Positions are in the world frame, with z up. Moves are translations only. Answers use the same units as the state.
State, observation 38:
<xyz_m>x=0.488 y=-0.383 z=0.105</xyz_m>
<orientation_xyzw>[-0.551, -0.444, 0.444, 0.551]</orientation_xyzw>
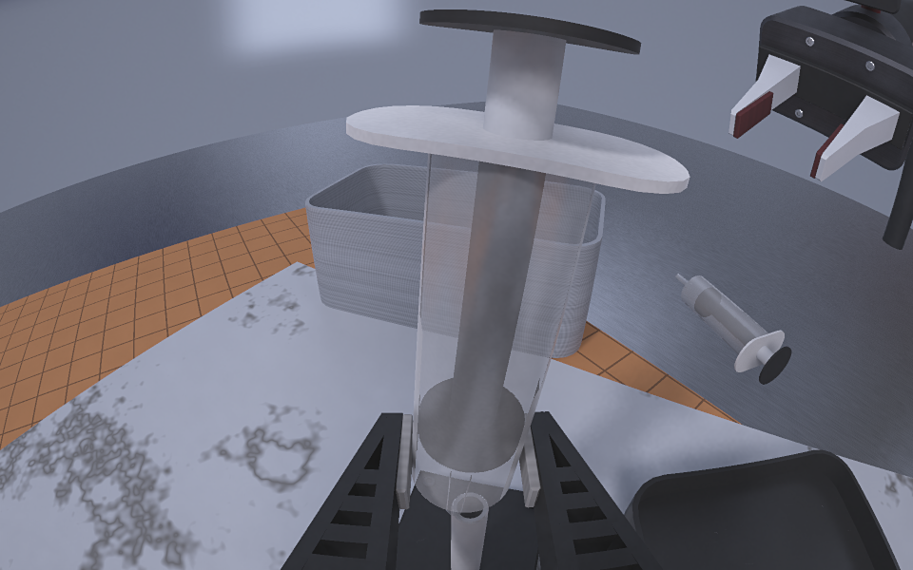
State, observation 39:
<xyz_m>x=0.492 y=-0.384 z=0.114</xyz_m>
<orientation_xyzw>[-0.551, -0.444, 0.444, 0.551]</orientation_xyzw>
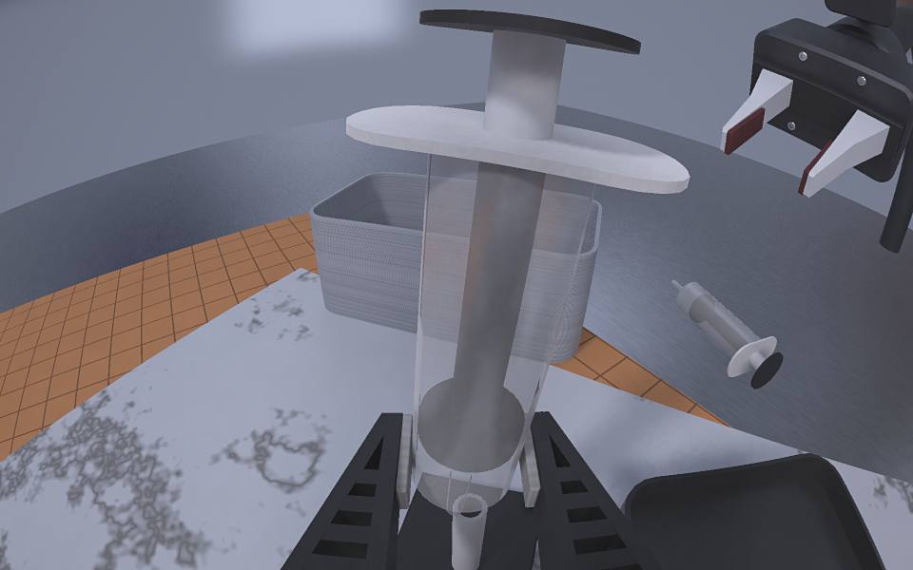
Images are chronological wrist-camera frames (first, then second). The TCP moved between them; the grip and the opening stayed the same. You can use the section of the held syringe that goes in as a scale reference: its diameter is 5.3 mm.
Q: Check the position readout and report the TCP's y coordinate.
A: -0.384
